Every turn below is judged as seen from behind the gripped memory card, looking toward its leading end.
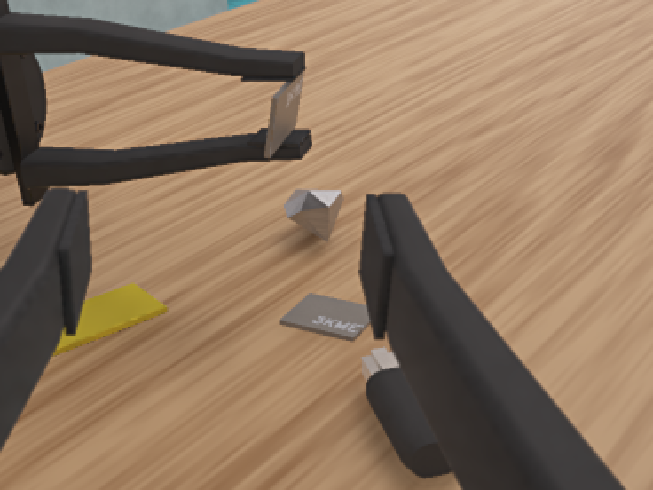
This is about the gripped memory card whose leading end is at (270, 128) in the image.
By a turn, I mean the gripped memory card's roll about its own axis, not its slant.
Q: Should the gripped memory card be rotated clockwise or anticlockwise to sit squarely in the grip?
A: Clockwise
